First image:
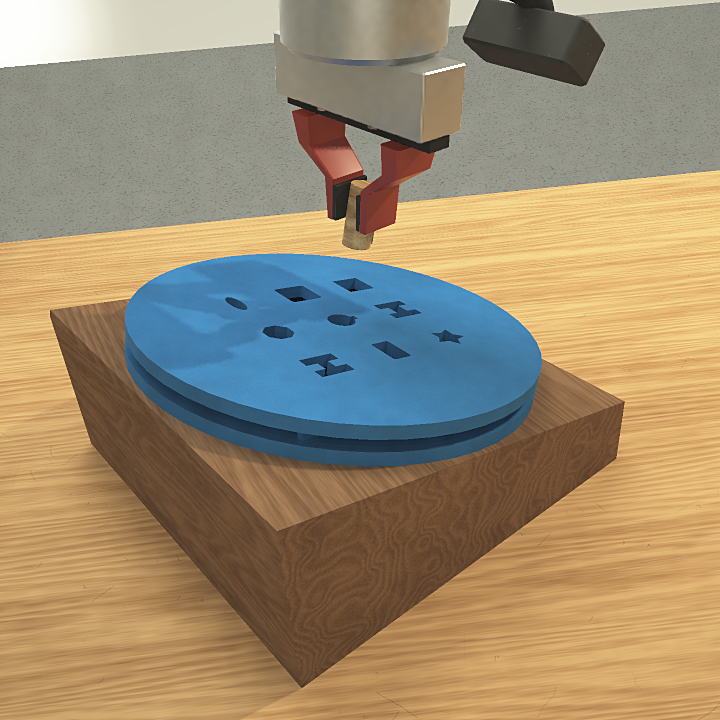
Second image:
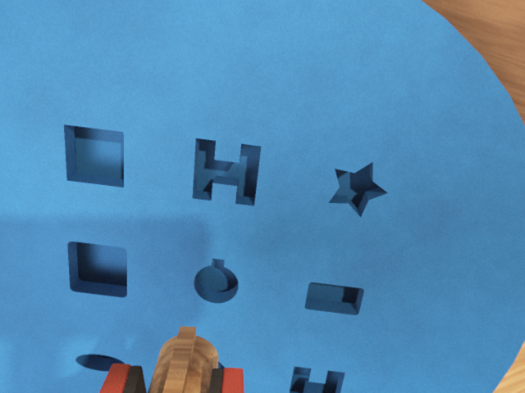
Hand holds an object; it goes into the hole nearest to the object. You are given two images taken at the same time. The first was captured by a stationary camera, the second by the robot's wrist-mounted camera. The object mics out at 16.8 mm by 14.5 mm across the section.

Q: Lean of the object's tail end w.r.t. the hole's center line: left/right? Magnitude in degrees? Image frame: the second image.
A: Right, 2.6°

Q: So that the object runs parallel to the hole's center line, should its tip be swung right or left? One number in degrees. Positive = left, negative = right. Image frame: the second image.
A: -2.6

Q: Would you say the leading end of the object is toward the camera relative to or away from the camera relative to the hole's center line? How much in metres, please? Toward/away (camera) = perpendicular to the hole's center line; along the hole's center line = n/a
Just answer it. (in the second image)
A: Toward, 0.0041 m

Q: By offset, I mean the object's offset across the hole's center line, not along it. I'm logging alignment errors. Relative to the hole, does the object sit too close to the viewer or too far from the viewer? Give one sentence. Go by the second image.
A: It sits too close to the viewer.

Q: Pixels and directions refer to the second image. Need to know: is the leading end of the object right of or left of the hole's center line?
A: Left

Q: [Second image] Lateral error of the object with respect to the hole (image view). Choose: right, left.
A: Left

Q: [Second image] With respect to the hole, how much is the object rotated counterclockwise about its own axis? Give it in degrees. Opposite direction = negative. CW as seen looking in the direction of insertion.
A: +4.3

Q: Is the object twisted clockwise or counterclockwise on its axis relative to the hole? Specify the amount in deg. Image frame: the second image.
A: Counterclockwise, 4.3°
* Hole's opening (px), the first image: (341, 320)
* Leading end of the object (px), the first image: (356, 245)
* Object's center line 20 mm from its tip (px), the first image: (362, 206)
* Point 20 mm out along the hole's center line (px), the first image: (346, 283)
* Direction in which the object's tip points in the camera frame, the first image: [-0.15, 0.88, 0.45]
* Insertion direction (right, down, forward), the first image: [-0.13, 0.90, 0.42]
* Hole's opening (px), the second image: (216, 284)
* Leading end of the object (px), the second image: (189, 357)
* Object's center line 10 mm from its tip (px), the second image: (182, 388)
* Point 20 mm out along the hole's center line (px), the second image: (206, 322)
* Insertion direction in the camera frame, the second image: [0.04, -0.38, 0.92]
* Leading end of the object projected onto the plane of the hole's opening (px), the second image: (213, 272)
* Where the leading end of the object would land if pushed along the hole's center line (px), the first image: (346, 317)

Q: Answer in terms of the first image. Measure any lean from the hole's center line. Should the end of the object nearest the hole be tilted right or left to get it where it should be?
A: right

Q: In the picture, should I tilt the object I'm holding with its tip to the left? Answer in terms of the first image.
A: No
